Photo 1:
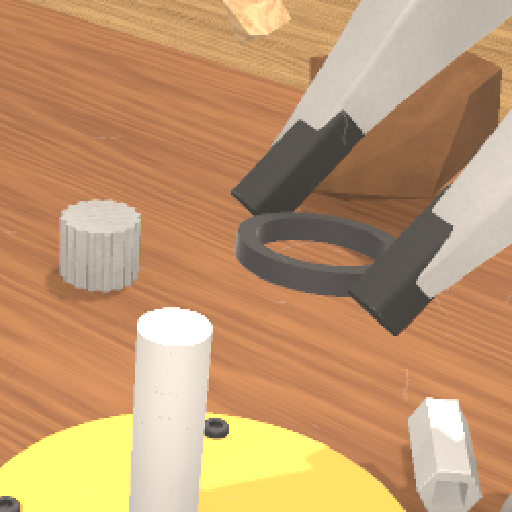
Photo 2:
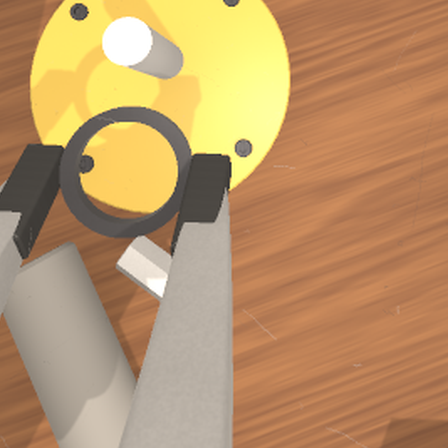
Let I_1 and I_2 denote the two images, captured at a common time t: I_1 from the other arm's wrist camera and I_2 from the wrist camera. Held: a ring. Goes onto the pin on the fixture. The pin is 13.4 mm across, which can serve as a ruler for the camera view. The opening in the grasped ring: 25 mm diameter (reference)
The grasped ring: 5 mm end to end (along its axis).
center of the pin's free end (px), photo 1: (174, 326)
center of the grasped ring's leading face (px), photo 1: (318, 263)
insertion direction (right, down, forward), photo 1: [-0.03, 0.84, 0.54]
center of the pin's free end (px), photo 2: (127, 41)
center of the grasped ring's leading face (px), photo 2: (130, 168)
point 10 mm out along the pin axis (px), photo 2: (116, 35)
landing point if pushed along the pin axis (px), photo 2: (133, 167)
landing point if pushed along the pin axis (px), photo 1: (316, 280)

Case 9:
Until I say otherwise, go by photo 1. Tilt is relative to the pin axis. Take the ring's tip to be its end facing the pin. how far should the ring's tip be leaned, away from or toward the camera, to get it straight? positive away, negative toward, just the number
+6.9°

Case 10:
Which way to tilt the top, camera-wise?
Toward the camera.

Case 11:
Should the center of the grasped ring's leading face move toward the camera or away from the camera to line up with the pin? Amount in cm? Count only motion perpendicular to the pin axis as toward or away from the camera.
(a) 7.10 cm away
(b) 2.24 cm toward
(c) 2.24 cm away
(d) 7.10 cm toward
b

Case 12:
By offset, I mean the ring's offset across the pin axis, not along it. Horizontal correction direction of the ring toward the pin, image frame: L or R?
L

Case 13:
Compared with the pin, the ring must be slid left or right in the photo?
Left
